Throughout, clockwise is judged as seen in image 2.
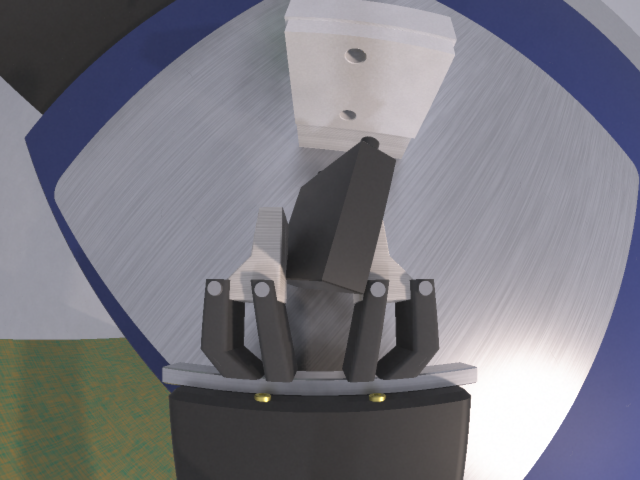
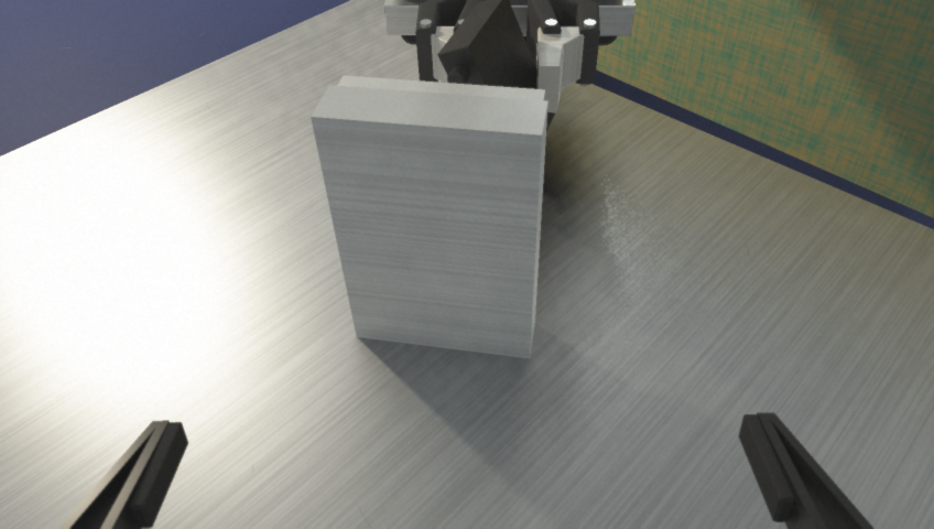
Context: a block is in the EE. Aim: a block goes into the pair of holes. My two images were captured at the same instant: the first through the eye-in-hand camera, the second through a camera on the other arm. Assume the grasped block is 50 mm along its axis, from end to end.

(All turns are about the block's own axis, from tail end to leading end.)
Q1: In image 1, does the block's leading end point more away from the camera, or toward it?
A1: away

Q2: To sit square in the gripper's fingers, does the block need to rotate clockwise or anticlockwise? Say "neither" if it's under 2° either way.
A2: clockwise
